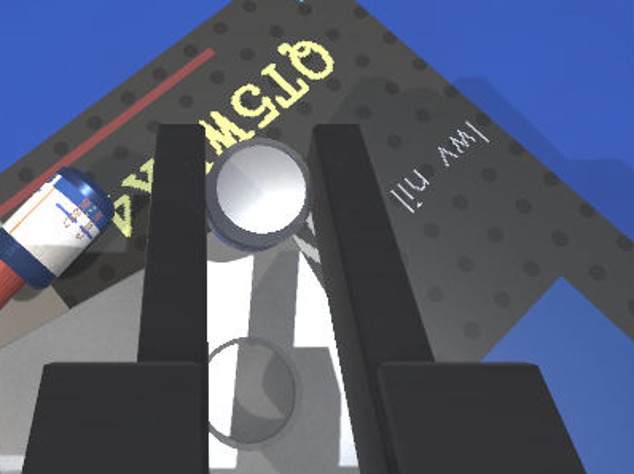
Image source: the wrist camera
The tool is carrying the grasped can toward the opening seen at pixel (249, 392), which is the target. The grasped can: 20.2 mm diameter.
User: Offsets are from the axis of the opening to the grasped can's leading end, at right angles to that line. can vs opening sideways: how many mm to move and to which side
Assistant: 1.4 mm, right
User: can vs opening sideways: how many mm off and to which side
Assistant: 1.4 mm, left
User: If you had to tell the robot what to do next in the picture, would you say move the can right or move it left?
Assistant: I'd say move it right.
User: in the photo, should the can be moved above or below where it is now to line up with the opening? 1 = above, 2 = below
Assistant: 2
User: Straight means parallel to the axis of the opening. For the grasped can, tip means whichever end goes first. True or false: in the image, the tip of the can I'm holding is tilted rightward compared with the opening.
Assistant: True
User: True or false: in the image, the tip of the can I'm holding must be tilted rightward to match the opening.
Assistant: False
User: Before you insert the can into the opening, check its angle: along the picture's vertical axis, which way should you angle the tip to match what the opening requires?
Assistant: Down
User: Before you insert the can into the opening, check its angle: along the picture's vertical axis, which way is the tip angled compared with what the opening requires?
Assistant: Up
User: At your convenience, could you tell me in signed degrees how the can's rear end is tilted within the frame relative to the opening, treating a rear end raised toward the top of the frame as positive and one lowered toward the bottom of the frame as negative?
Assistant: -3°
